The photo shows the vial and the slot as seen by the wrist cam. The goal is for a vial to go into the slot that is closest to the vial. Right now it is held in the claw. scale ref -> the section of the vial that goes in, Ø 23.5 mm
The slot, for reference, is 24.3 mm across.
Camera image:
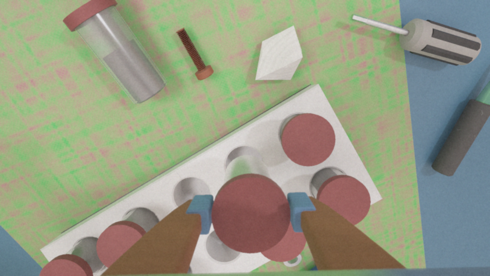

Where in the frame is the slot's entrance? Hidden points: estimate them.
(244, 165)
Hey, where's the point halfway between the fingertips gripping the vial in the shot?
(250, 204)
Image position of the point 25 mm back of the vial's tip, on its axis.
(248, 190)
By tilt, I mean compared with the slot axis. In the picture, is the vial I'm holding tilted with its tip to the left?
Yes
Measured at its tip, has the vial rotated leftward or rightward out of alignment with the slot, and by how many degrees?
Leftward, 2°
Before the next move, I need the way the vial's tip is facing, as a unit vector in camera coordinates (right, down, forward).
[-0.02, -0.13, 0.99]
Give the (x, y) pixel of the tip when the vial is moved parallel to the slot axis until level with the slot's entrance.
(247, 163)
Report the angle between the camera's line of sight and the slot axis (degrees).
13
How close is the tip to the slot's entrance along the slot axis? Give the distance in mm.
Hard to tell when looking along the axis: about 28 to 48 mm. A side view would settle it.
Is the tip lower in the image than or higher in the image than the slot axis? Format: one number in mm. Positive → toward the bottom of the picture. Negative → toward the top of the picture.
-1.2
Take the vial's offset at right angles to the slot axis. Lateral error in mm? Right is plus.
1.6 mm
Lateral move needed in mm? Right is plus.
-1.6 mm
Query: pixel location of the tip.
(247, 176)
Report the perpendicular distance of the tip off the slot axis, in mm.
2.0
